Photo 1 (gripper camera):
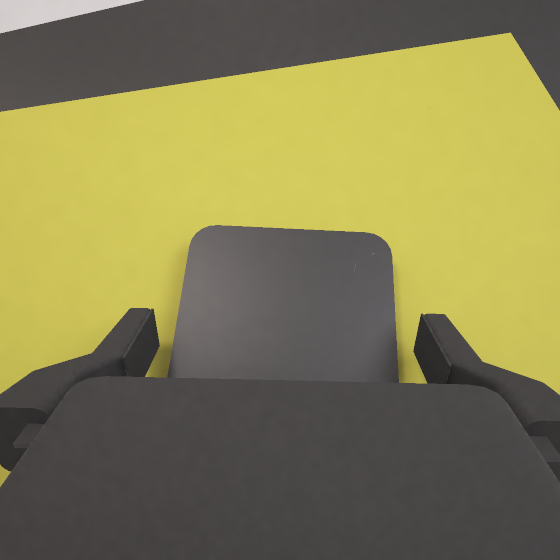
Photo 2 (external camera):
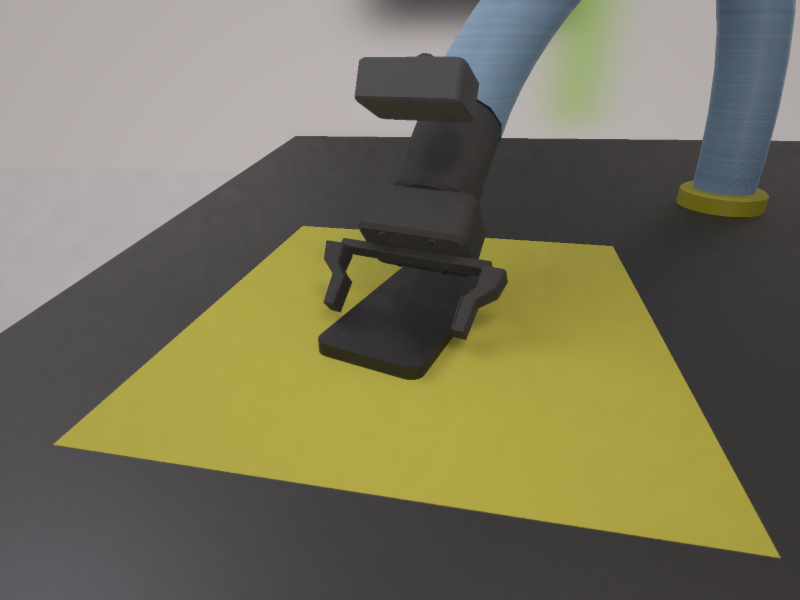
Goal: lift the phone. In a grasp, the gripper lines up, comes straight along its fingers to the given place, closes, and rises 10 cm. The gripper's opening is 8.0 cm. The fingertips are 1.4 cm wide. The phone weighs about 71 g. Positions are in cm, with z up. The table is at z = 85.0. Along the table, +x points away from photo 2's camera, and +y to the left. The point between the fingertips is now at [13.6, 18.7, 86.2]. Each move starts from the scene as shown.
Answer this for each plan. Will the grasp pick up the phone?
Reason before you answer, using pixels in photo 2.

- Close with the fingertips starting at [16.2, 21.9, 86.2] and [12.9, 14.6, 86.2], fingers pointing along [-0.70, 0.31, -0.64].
Open fingertips: [345, 302] and [457, 326]
Their height above the table: 1.2 cm
Way in: clear.
The fingers overlap it by 0.4 cm from their tips.
Width at the pads: 6.9 cm
Once gripped, the pads press on it head-on.
Weight: about 71 g
Center of mass: [415, 308]
The pads can hold that.
Answer: Yes.

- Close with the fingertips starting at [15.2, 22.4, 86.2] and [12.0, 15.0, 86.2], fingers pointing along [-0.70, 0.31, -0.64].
Open fingertips: [337, 308] and [452, 333]
Their height above the table: 1.2 cm
Way in: clear.
The fingers overlap it by 0.3 cm from their tips.
Width at the pads: 6.9 cm
Once gripped, the pads press on it head-on.
Weight: about 71 g
Center of mass: [415, 308]
The pads can hold that.
Answer: Yes.
